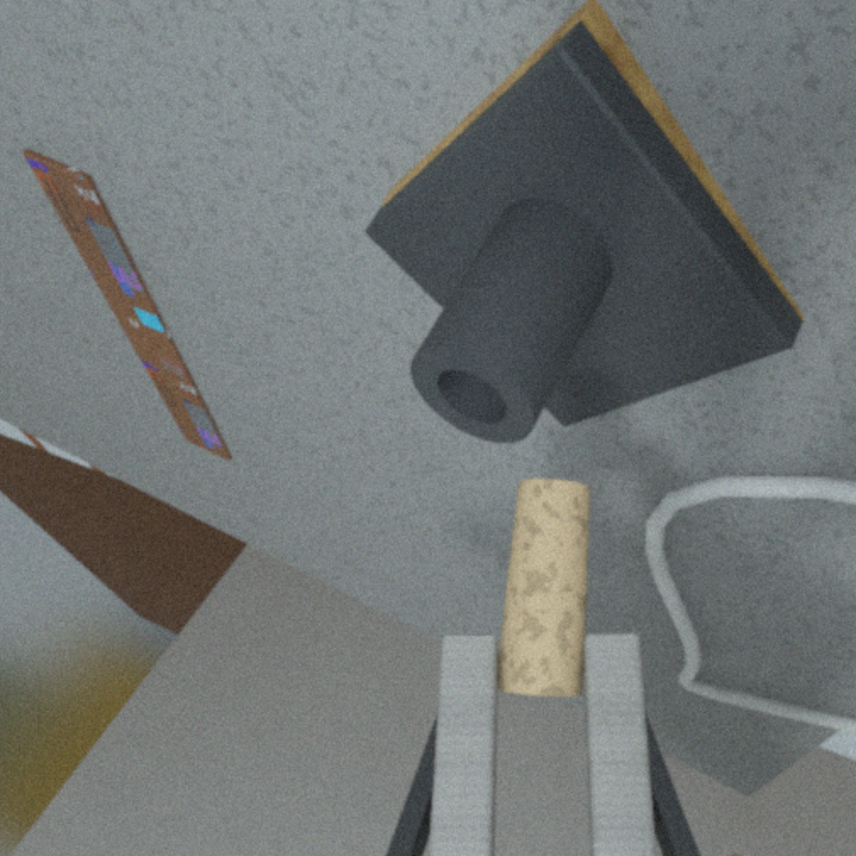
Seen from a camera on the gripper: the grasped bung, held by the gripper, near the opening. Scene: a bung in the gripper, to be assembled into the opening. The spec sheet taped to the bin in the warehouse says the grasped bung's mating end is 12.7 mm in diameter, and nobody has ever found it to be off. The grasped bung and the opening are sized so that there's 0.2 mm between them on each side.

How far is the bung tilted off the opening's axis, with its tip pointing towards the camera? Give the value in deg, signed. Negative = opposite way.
17

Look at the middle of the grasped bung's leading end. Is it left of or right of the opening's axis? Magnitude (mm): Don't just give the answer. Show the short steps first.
Tip at (554, 485), opening at (471, 397)
Gap along the axis ≈ 13.1 mm
Pushed straight in, it lands at (586, 422)
Its miss has a component of 112.4 px right
Scale that way ≈ 6.03 px/mm
Offset = 112.4 / 6.03 = 18.6 mm
Final answer: Right, 18.6 mm

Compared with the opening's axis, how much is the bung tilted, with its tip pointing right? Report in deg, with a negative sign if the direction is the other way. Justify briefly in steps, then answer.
Tip at (554, 485)
30 mm back along its center line: (539, 676)
If it were straight, that would be at (472, 649)
The difference has a component of 79.4 px right
At about 6.58 px/mm, that's 79.4 / 6.58 = 12.1 mm
Its rear end leans asin(12.1 / 30) = 24° that way, so its tip points left
Final answer: -24

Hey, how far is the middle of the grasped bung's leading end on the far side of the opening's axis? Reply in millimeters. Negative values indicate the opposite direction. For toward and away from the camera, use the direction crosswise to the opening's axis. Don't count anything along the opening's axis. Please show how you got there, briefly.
Tip at (554, 485), opening at (471, 397)
Gap along the axis ≈ 13.1 mm
Pushed straight in, it lands at (586, 422)
Its miss has a component of 35.3 px closer to the camera
Scale that way ≈ 3.33 px/mm
Offset = 35.3 / 3.33 = 10.6 mm
Final answer: -10.6

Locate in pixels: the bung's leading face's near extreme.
(565, 480)

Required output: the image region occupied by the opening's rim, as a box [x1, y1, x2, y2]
[437, 369, 506, 423]

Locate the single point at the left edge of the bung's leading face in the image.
(519, 482)

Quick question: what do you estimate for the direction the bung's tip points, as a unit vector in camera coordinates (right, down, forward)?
[0.08, -1.00, 0.00]

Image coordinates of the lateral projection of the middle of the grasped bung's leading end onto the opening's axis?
(438, 456)
